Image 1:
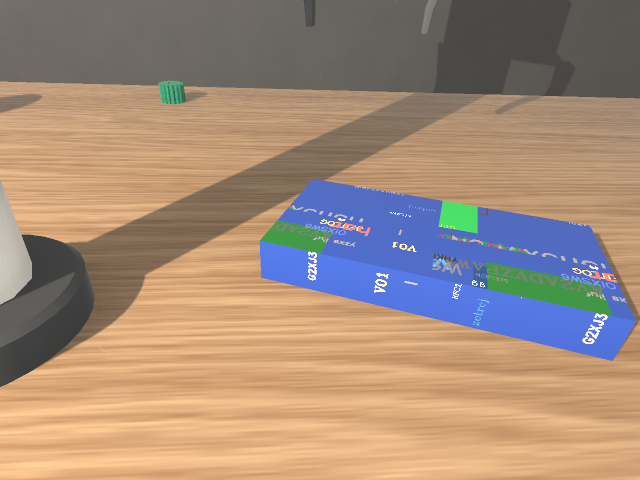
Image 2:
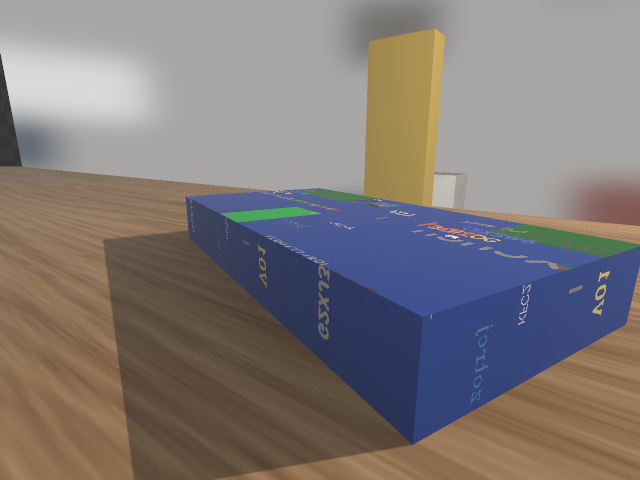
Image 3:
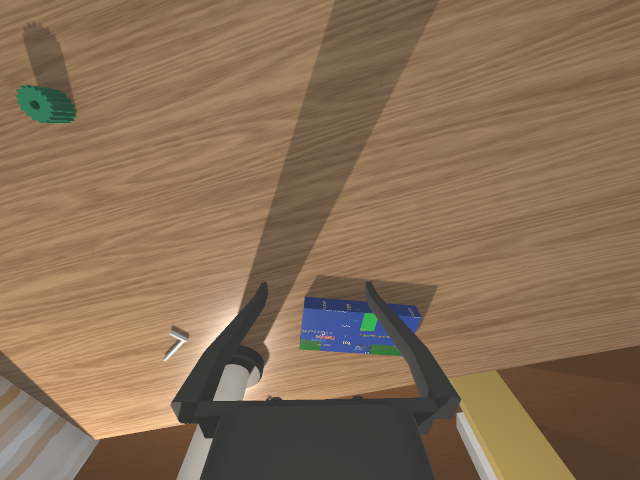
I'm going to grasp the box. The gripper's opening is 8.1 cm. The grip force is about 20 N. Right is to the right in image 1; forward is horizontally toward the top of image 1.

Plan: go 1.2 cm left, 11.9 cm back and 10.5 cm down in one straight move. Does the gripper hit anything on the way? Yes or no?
Yes
